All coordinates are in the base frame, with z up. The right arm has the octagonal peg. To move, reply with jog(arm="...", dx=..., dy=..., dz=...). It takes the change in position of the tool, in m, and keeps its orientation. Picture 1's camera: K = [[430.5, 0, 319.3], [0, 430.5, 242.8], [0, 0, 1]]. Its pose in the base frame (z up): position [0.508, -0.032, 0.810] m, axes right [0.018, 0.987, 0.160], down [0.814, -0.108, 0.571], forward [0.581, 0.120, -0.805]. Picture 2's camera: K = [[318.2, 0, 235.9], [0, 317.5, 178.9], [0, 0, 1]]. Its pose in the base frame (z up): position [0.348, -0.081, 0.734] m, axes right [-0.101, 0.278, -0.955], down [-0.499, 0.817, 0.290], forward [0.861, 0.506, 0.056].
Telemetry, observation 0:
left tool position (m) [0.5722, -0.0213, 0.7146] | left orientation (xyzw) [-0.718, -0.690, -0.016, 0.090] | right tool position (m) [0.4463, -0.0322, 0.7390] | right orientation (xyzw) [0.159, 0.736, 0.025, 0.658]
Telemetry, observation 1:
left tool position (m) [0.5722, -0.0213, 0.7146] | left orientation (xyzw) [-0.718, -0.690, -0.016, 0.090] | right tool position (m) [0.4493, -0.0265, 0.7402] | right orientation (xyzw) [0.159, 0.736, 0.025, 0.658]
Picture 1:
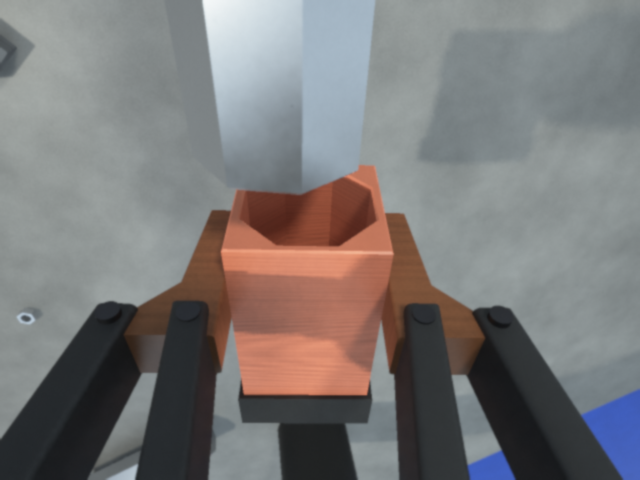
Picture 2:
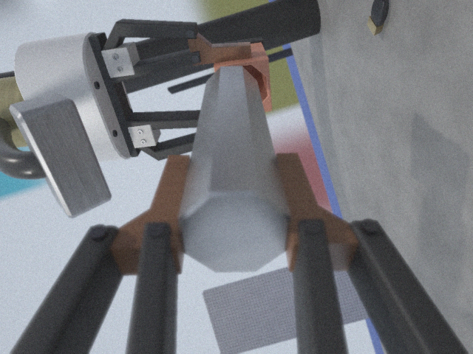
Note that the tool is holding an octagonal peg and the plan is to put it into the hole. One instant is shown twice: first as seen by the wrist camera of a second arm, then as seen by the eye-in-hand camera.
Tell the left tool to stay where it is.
jog(arm="left", dx=0.0000, dy=0.0000, dz=0.0000)
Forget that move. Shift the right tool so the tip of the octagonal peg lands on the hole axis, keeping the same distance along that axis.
jog(arm="right", dx=-0.0004, dy=0.0066, dz=-0.0066)
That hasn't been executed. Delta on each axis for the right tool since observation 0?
[0.0030, 0.0057, 0.0012]
